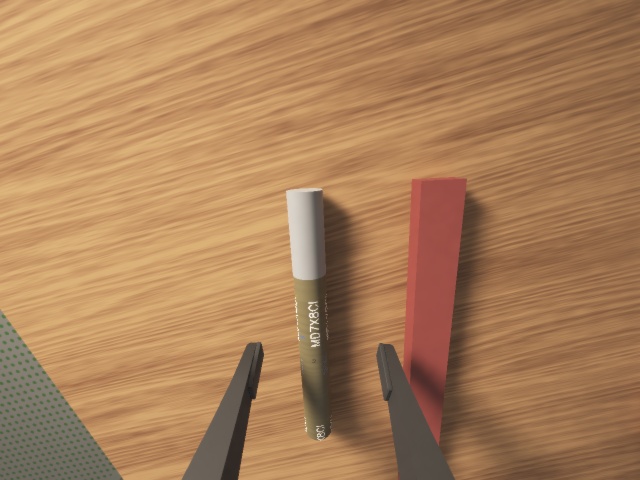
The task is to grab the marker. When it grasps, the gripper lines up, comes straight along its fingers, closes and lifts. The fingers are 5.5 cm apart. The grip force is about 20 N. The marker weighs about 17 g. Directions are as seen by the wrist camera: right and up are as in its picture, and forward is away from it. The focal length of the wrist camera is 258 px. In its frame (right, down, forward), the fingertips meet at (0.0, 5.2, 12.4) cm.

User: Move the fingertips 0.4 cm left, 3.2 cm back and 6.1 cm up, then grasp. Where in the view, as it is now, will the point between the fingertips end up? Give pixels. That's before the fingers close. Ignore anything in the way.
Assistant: (309, 215)

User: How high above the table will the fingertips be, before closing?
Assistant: 3.3 cm

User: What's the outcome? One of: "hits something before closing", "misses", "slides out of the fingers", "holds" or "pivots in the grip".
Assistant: misses
